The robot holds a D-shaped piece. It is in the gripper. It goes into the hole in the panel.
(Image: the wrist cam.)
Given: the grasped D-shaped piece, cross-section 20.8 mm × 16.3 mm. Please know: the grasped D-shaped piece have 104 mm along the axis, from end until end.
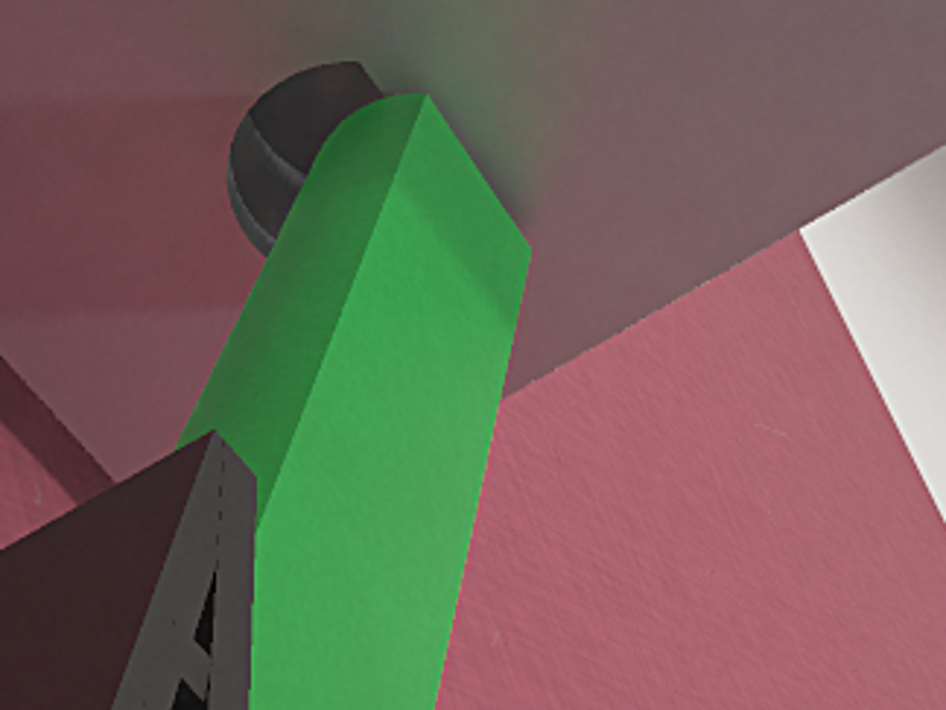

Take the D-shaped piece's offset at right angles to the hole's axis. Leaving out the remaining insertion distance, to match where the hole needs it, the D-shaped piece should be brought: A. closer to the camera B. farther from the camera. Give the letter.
A

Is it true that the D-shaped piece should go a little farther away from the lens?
No

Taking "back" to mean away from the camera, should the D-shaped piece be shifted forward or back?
forward

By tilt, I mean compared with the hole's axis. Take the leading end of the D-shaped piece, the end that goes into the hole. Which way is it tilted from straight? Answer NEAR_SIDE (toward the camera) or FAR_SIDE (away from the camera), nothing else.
FAR_SIDE

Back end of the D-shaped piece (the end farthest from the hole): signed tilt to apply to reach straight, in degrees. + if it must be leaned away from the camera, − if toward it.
4.8°

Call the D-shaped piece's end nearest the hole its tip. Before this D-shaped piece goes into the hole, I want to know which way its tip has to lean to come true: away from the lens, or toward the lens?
Toward the lens

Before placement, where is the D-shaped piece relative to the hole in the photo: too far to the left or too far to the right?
It's too far to the right.

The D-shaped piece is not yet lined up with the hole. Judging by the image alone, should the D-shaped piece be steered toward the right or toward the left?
Toward the left

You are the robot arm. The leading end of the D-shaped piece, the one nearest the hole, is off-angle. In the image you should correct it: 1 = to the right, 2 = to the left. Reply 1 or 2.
2

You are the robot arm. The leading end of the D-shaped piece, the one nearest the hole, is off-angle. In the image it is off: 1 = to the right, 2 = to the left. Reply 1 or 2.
1

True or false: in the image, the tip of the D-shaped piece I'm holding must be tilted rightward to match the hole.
False
